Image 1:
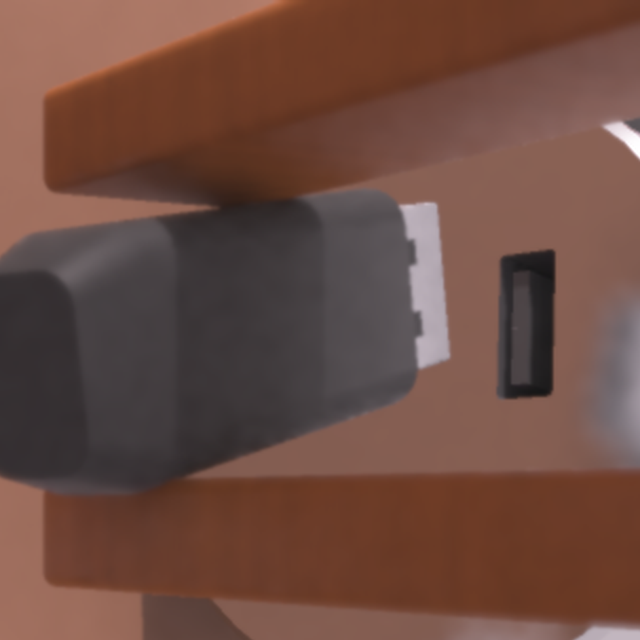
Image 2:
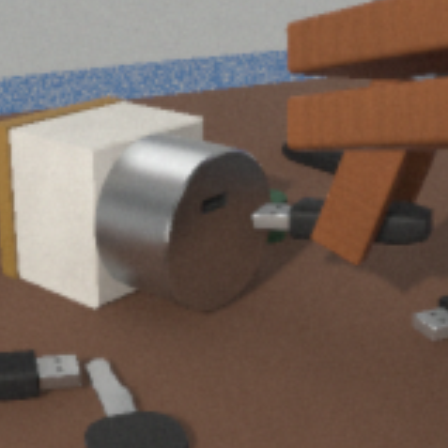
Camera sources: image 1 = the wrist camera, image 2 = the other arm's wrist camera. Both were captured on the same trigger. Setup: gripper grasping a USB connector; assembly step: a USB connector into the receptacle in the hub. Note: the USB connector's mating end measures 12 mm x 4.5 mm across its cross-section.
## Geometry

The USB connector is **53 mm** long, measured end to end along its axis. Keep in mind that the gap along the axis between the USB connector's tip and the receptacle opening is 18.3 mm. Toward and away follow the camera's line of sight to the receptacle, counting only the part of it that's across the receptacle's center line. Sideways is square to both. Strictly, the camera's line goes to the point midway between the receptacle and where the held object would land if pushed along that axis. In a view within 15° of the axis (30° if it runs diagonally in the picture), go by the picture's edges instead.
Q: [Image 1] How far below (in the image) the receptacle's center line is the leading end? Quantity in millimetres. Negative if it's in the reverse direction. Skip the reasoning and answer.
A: 0.0
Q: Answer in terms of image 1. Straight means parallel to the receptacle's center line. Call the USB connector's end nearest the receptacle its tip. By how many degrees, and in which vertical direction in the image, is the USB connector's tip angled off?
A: 13° up
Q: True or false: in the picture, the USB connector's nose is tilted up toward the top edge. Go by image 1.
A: True
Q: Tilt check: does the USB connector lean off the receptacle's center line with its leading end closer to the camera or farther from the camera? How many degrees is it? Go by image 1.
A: 12° farther
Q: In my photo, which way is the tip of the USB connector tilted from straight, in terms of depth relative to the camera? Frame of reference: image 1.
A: Away from the camera
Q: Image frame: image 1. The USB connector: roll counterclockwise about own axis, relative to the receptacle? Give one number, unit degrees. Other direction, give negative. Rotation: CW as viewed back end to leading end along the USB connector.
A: -1
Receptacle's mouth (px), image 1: (526, 324)
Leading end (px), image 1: (416, 283)
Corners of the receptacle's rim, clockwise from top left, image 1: (499, 255), (555, 248), (552, 396), (496, 400)
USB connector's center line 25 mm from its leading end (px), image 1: (262, 320)
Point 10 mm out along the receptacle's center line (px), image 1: (468, 303)
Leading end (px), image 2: (259, 215)
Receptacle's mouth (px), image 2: (214, 203)
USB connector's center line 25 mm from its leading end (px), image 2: (337, 219)
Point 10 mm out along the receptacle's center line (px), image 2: (238, 210)
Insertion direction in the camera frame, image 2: [-0.75, -0.19, 0.64]
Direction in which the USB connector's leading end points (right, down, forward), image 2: [-0.90, -0.03, 0.43]
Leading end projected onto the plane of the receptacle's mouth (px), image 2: (214, 203)
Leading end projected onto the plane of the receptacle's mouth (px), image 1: (525, 325)
